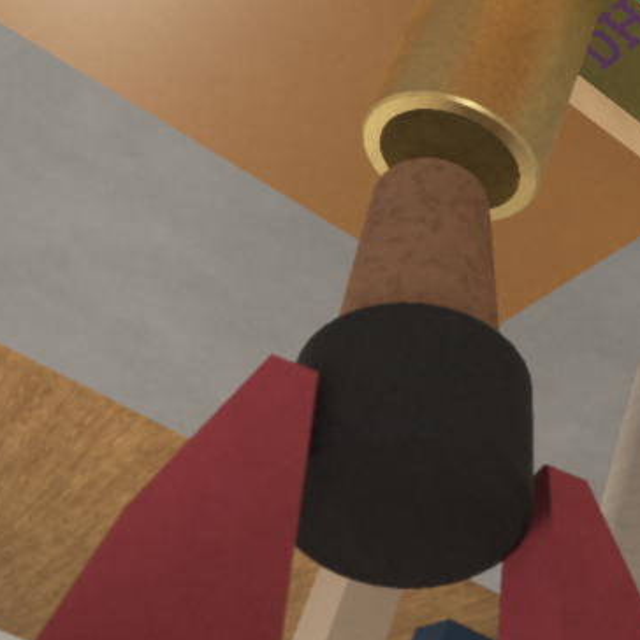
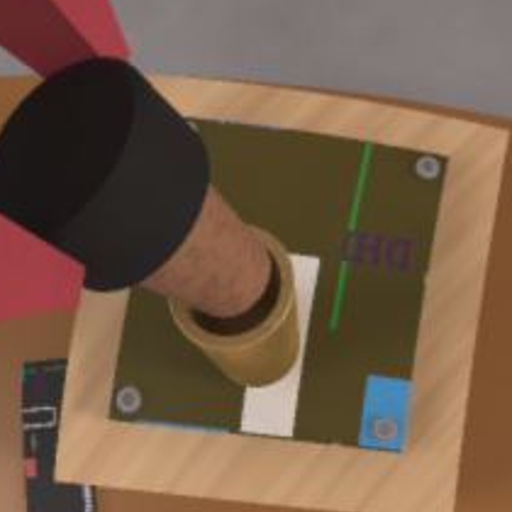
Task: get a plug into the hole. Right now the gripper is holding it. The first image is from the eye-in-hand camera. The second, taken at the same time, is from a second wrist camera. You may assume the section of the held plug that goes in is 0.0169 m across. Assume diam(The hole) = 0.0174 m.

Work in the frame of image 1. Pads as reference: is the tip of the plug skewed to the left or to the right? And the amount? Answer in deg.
0°
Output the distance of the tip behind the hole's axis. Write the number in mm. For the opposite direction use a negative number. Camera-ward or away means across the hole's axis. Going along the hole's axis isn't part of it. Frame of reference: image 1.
0.8
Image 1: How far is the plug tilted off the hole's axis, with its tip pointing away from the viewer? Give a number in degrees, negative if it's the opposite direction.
19
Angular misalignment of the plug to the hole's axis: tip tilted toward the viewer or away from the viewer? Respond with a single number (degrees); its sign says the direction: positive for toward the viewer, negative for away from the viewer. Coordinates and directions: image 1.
-19
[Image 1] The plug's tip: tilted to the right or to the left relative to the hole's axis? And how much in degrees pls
10° left
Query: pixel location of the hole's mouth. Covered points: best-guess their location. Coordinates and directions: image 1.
[449, 162]
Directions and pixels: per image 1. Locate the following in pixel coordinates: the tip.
[430, 208]
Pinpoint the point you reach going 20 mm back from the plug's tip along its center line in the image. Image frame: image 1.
[419, 321]
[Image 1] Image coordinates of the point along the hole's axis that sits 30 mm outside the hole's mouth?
[366, 371]
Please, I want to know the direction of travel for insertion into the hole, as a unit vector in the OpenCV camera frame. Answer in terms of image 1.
[0.27, -0.84, 0.47]
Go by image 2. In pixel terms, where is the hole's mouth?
[230, 285]
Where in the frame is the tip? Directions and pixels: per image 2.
[231, 275]
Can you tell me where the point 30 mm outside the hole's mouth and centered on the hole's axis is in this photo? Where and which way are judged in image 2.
[207, 233]
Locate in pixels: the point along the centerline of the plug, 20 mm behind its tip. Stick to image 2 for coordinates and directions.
[168, 230]
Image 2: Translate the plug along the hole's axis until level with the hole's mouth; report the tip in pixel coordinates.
[235, 284]
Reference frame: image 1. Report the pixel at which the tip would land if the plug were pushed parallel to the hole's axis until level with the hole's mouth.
[446, 165]
